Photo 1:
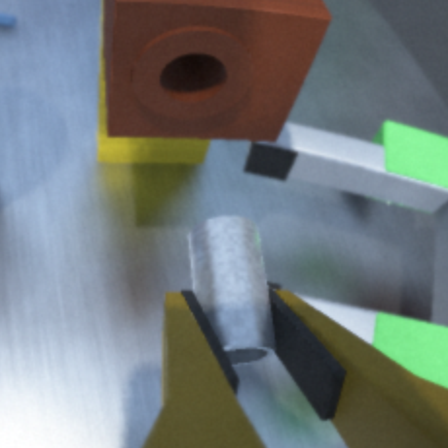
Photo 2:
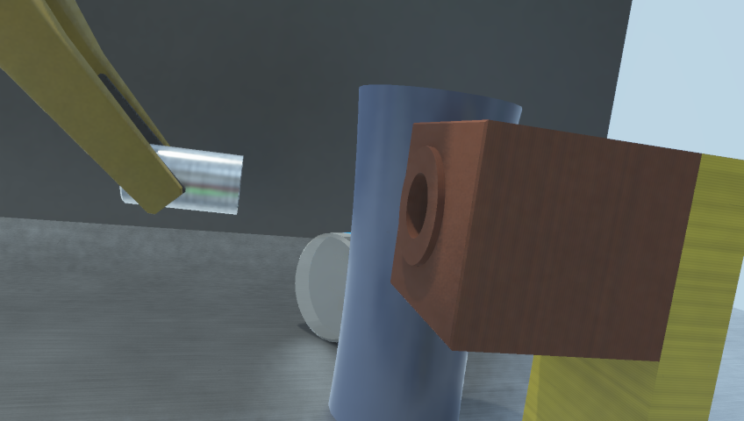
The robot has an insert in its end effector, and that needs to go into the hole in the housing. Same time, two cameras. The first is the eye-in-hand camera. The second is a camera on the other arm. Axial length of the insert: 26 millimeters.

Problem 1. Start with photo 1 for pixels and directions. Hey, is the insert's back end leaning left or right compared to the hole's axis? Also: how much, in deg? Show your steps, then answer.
Tip at [223, 234]
20 mm back along its center line: [235, 328]
If it were straight, that would be at [235, 328]
The difference has a component of 0.7 px left
At about 5.35 px/mm, that's 0.7 / 5.35 = 0.1 mm
Its back end leans asin(0.1 / 20) = 0° that way
Final answer: 0 deg
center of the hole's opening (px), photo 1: [193, 78]
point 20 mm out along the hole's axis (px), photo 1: [205, 138]
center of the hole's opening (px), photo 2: [416, 205]
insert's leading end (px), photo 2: [240, 185]
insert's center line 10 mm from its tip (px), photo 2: [197, 180]
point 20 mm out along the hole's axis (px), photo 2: [341, 196]
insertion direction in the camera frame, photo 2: [0.97, 0.11, 0.23]
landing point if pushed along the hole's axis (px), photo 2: [416, 205]
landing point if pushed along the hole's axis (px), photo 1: [194, 78]
